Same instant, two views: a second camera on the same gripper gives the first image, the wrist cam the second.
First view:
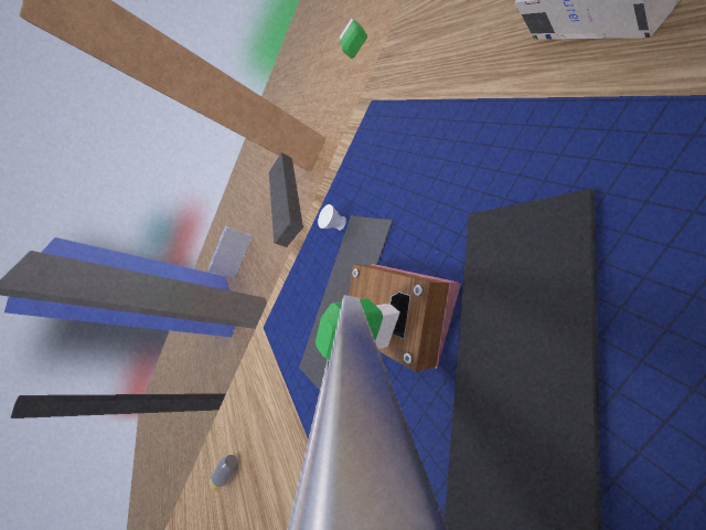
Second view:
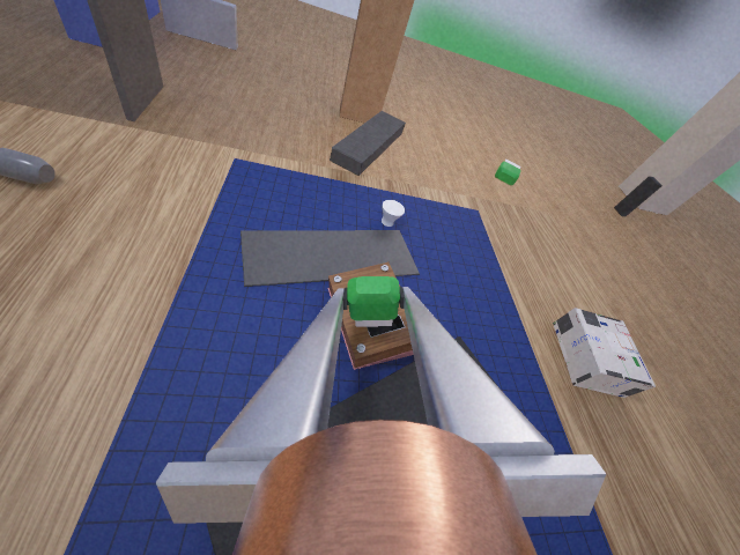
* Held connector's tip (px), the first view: (386, 322)
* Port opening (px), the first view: (397, 313)
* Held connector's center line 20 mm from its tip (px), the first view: (359, 328)
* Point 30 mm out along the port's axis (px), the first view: (356, 316)
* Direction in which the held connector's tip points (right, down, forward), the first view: [0.80, -0.04, 0.60]
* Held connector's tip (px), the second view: (373, 317)
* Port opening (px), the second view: (384, 322)
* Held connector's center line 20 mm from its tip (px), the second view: (373, 303)
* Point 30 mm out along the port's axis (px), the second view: (390, 300)
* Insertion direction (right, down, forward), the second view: [-0.08, 0.57, 0.82]
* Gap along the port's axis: 3.6 mm
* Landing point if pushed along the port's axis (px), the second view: (373, 319)
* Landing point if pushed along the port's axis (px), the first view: (390, 322)

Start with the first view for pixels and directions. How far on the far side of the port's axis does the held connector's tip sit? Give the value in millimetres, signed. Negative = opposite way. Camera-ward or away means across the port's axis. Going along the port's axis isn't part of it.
+6.3

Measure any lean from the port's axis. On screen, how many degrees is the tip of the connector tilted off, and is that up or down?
6°, up

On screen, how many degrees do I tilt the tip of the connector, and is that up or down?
6°, down

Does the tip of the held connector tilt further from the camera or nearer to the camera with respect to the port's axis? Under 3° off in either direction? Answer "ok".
ok

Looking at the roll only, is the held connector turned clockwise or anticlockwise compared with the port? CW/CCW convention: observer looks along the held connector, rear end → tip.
Clockwise

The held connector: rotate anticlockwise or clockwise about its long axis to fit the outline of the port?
Anticlockwise

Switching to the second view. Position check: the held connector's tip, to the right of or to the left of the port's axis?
Left

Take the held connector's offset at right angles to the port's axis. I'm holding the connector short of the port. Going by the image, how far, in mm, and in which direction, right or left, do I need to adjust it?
7.8 mm, right
